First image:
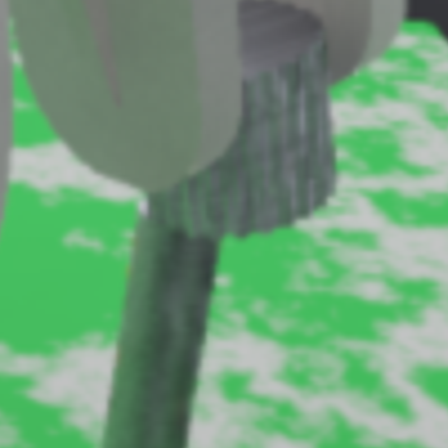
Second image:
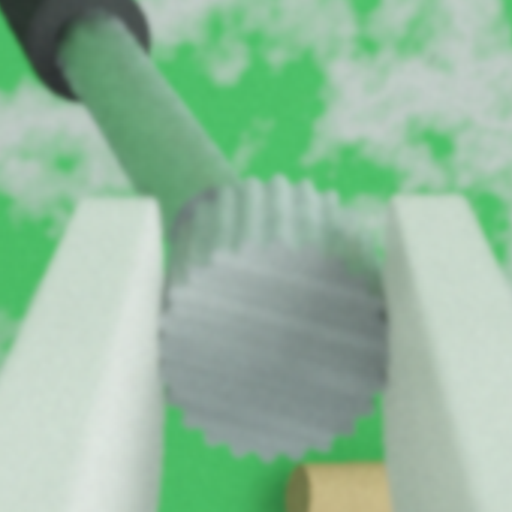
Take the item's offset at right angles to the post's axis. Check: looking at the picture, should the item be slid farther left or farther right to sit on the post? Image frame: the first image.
Farther left

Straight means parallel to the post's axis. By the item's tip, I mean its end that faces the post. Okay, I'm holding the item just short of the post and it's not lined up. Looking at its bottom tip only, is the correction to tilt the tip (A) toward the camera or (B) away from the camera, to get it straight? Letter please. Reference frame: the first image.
A

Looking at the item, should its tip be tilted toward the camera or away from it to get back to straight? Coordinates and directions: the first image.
toward

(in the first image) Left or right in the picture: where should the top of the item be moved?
Right

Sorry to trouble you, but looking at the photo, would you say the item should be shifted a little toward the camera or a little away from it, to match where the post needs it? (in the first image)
toward

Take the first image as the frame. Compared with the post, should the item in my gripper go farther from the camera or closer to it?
It should go closer to the camera.
